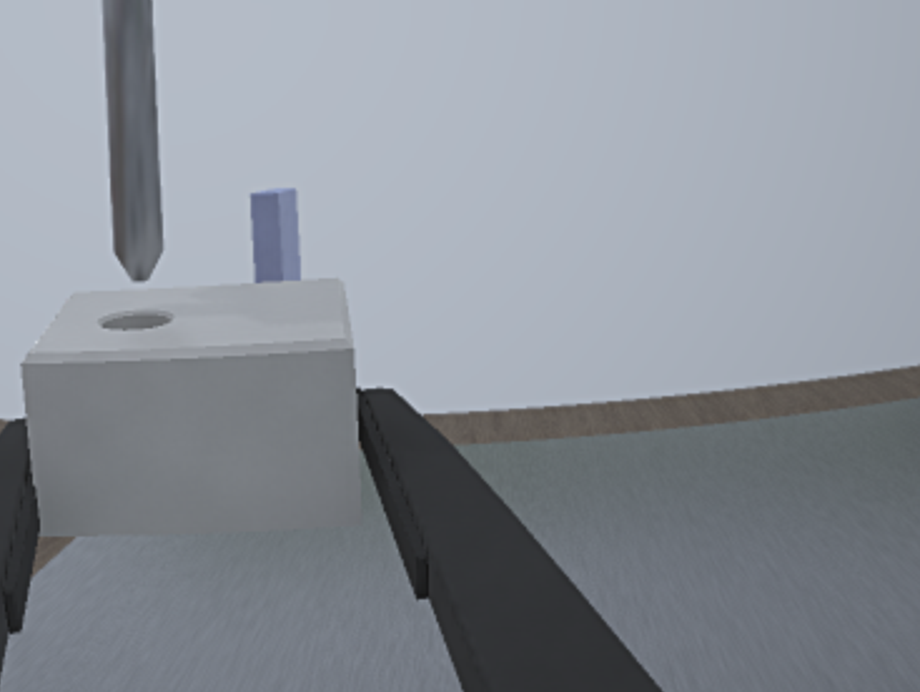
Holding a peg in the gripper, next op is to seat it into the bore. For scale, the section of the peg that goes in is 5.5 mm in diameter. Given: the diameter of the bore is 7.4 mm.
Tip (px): [140, 280]
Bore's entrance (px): [136, 319]
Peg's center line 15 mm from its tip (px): [133, 142]
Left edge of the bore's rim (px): [100, 322]
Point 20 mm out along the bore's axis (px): [120, 133]
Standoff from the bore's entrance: 0.0034 m
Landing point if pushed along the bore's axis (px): [142, 310]
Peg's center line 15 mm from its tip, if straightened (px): [129, 143]

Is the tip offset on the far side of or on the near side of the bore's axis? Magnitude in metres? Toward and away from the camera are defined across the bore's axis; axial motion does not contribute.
Far side, 0.0035 m

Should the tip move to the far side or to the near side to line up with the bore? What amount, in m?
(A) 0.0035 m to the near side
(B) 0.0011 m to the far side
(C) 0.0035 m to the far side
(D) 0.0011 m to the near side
A

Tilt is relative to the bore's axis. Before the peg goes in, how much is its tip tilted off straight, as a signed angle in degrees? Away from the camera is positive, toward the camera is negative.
-4°

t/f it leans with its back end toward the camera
false

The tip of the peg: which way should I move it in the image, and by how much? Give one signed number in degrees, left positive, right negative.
-2°

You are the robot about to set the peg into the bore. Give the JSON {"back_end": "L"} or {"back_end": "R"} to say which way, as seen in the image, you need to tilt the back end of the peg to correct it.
{"back_end": "L"}
